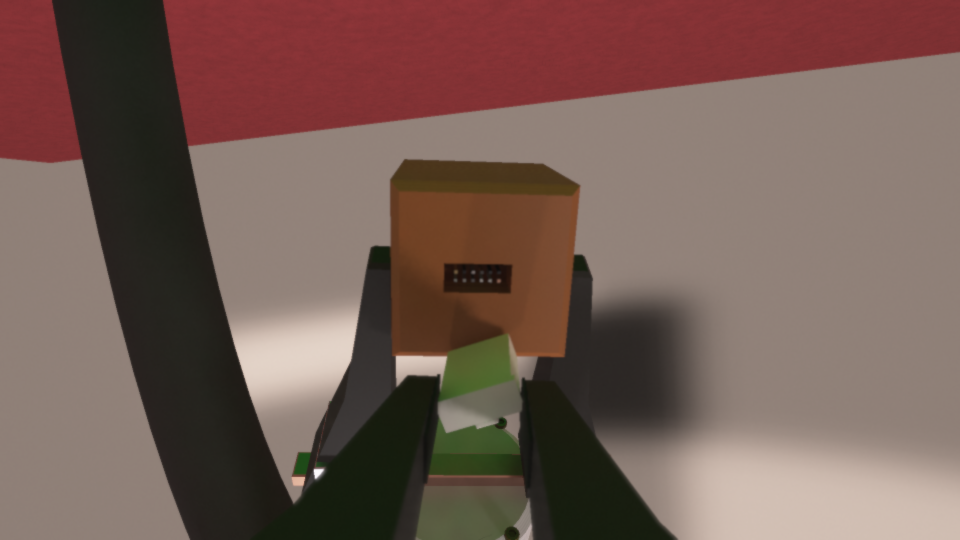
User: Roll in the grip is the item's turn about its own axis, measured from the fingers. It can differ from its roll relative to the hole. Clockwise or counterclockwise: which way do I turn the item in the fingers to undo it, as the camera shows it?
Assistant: clockwise
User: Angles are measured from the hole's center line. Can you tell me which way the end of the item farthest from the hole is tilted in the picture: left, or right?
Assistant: Left
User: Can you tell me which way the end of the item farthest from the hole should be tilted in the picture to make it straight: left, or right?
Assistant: Right
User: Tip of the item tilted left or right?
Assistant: Right
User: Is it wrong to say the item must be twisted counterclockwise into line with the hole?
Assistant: Yes
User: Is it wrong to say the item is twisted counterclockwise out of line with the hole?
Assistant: No
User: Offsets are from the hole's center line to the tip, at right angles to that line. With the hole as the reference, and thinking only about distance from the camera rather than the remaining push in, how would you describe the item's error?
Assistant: Further from the camera than the target
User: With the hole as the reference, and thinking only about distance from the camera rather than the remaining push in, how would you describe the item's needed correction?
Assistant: Closer to the camera
